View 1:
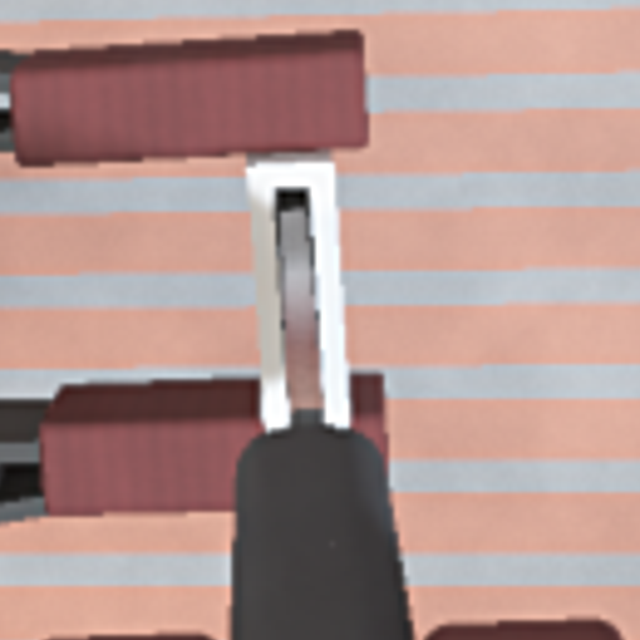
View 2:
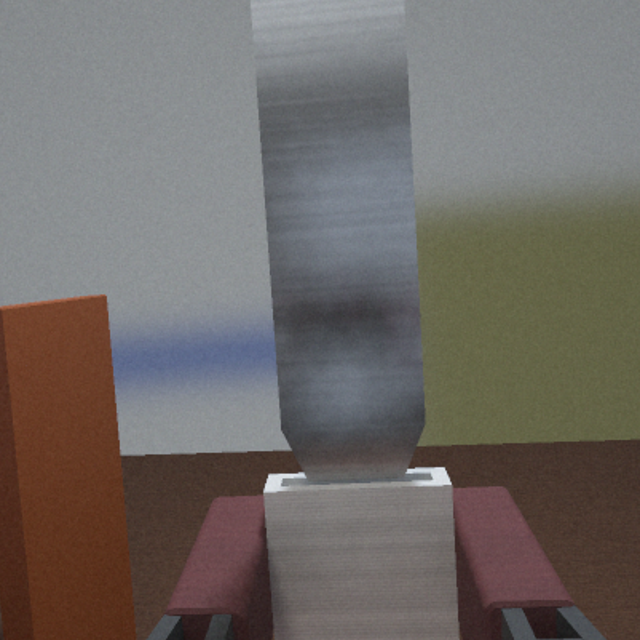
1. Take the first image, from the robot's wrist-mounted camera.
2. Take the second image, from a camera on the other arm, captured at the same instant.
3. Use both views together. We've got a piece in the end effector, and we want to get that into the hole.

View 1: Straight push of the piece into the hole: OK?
Yes. It's lined up and straight, so slide it straight in.
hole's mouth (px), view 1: (298, 298)
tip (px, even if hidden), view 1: (298, 298)
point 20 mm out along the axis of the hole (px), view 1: (302, 351)
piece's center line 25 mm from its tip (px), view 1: (303, 366)
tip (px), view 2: (355, 478)
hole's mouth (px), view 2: (355, 479)
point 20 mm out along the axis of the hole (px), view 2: (347, 343)
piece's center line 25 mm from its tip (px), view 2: (345, 307)
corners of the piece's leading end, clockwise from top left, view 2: (308, 478), (403, 475), (404, 477), (308, 481)
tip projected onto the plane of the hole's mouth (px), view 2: (355, 479)
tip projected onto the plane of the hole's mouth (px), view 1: (298, 298)
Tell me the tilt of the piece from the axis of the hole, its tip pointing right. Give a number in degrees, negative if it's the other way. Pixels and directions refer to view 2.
0
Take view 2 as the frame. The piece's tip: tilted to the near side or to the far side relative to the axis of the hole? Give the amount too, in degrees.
0°
